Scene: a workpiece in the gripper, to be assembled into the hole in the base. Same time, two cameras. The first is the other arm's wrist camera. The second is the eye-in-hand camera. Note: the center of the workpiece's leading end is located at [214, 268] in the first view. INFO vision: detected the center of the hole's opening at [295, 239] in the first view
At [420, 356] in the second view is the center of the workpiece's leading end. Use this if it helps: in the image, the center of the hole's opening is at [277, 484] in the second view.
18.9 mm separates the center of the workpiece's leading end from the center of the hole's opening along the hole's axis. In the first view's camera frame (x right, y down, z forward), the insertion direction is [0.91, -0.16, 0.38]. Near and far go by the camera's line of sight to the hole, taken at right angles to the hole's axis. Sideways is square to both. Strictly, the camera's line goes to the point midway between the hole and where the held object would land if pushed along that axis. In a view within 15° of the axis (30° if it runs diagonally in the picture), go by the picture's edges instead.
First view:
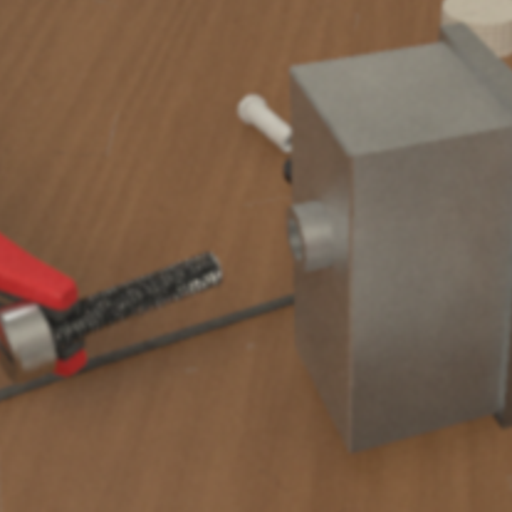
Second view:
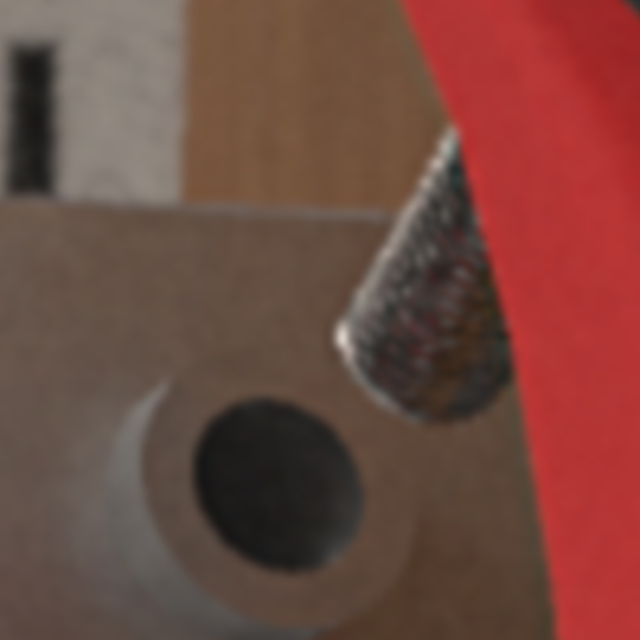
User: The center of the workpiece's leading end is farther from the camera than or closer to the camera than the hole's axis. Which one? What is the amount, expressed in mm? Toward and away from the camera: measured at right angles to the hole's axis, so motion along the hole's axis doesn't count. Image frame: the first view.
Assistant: closer, 1.4 mm
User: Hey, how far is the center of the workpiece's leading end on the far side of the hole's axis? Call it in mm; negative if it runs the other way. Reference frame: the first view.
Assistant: -1.4
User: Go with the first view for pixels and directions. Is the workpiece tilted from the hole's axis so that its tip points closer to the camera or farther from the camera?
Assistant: farther
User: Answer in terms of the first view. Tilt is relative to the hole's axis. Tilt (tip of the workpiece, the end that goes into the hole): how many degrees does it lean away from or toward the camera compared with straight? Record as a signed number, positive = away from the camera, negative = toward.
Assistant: 12°
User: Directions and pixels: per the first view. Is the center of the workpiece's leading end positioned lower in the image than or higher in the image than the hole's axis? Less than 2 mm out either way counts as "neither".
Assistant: lower
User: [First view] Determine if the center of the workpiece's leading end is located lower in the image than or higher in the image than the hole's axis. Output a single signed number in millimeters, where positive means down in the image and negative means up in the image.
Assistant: 2.4
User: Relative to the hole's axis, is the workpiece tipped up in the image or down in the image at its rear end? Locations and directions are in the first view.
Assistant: down
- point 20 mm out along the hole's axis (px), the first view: [205, 258]
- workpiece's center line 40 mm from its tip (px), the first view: [33, 337]
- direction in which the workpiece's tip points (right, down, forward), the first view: [0.78, -0.26, 0.57]
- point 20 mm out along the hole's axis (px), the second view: [414, 403]
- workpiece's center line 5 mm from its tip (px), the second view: [453, 305]
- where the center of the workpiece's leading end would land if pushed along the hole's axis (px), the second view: [292, 437]
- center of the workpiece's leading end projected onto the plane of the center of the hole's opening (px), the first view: [299, 249]
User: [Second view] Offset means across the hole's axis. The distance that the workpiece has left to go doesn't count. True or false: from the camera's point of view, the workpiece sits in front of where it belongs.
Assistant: False
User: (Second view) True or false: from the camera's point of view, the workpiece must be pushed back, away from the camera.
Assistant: False
